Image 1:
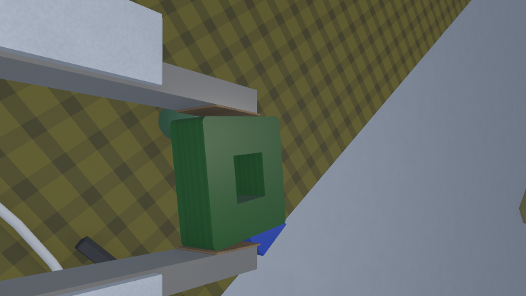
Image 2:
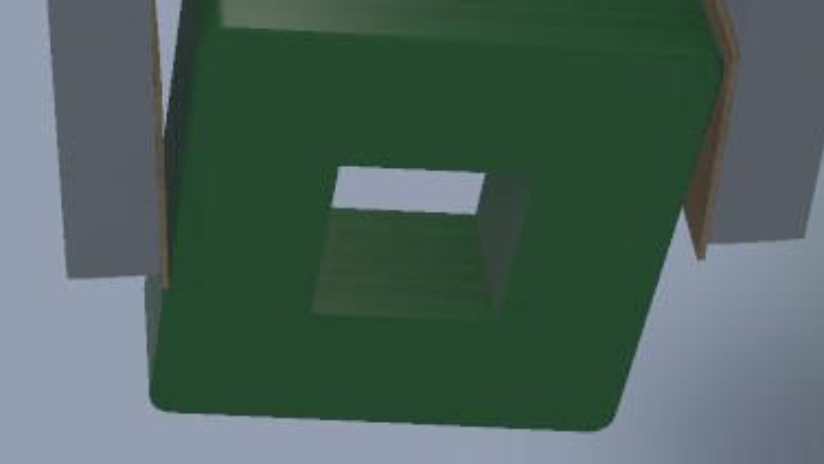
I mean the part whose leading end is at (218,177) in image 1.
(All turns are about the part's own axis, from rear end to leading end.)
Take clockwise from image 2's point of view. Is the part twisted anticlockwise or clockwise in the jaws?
Clockwise
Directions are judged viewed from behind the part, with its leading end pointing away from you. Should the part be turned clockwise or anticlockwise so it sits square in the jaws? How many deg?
Clockwise, 7°
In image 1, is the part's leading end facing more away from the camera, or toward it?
Away
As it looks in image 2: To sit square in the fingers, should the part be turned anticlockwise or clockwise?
Anticlockwise
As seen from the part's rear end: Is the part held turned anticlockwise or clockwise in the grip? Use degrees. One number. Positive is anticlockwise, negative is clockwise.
7
